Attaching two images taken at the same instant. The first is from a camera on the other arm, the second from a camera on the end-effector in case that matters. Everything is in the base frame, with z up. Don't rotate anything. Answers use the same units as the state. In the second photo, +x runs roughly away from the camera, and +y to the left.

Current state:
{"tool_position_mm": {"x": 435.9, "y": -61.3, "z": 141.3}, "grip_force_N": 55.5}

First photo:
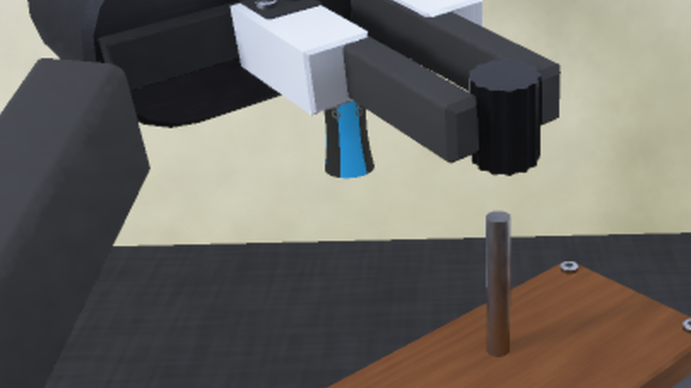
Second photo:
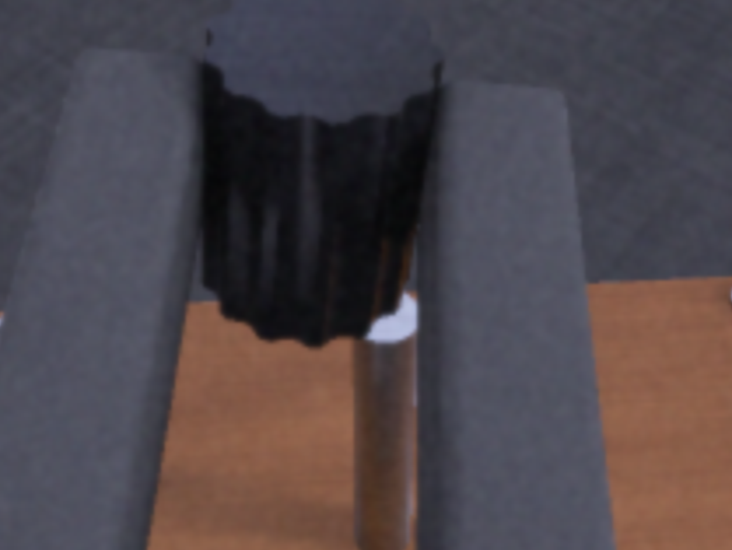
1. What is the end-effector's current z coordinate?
141.3
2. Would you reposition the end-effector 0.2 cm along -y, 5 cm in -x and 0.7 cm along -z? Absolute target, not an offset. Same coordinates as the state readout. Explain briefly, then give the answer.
Now at {"x": 435.9, "y": -61.3, "z": 141.3}
Move by {"x": -50.0, "y": -2.0, "z": -7.0}
x: 435.9 - 50.0 = 385.9
y: -61.3 - 2.0 = -63.3
z: 141.3 - 7.0 = 134.3
Answer: {"x": 385.9, "y": -63.3, "z": 134.3}
